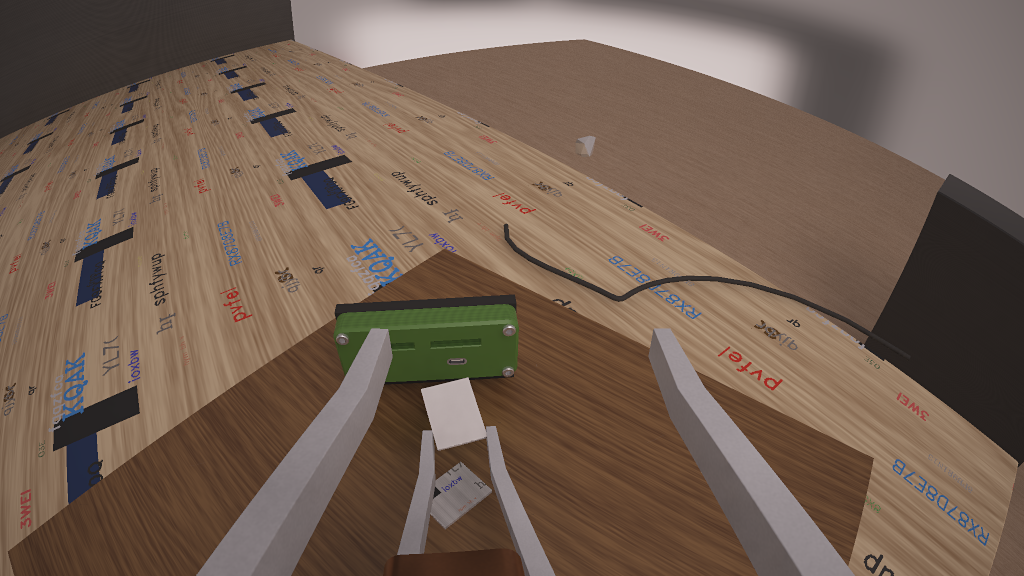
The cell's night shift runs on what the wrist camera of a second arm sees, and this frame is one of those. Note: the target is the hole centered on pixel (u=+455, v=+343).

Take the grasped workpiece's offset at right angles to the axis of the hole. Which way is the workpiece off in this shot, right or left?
It's off to the left.
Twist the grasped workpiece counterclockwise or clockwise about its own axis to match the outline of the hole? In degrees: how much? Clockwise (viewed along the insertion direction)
0 degrees
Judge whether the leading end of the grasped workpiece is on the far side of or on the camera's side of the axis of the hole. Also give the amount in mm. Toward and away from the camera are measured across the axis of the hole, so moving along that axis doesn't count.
0 mm
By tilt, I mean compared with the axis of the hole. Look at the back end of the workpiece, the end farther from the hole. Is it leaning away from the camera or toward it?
Away
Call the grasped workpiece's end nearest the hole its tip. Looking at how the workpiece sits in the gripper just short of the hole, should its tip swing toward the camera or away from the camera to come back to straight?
Its tip should swing 17° away from the camera.
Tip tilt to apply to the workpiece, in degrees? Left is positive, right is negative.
-13°
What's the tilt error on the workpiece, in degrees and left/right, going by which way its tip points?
13° left
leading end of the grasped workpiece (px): [444, 383]
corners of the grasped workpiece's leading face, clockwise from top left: [420, 388], [468, 377], [468, 378], [421, 390]
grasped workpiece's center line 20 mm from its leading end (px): [455, 420]
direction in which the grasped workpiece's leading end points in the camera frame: [-0.32, -0.79, 0.53]
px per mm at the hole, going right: 1.9
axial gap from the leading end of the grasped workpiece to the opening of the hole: 28 mm
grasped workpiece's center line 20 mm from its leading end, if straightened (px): [445, 416]
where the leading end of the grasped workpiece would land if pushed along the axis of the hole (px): [443, 344]
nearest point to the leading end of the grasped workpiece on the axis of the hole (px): [457, 383]
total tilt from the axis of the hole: 21 degrees
